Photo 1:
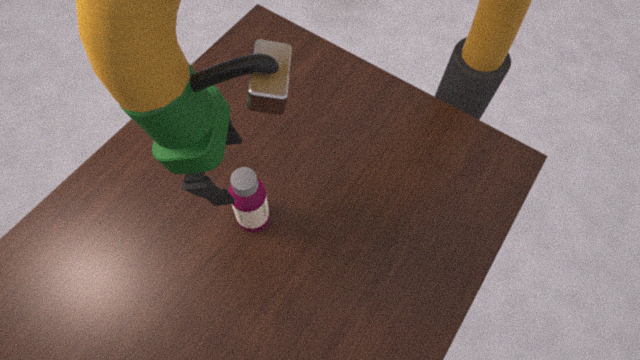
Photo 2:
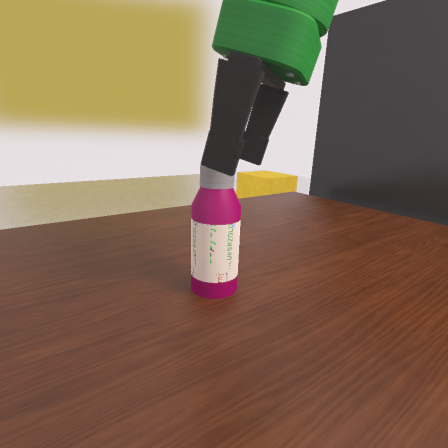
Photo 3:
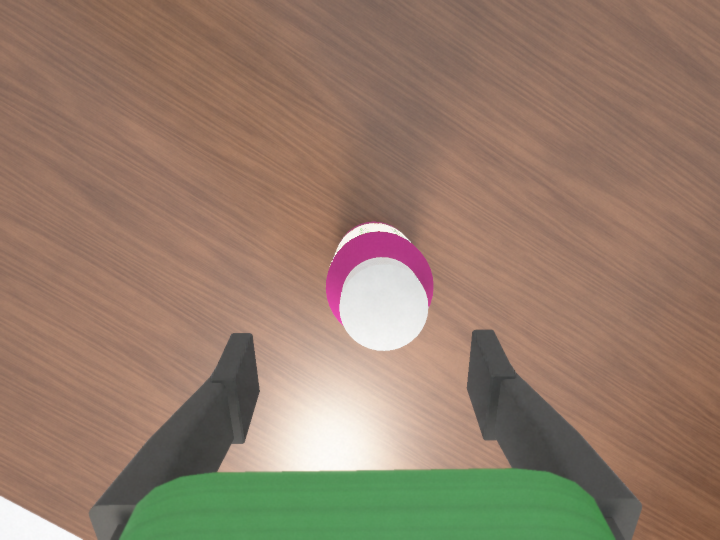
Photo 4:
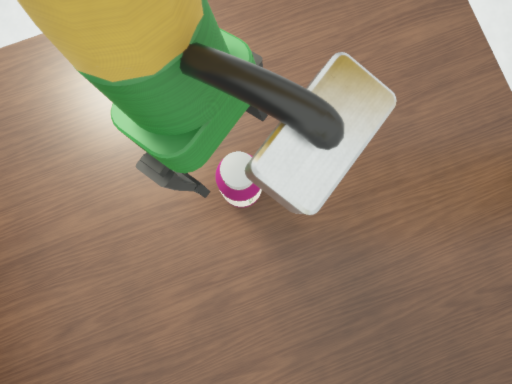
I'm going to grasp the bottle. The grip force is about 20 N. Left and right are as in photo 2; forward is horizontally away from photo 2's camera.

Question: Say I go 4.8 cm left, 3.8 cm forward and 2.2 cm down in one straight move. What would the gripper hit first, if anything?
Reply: Nothing
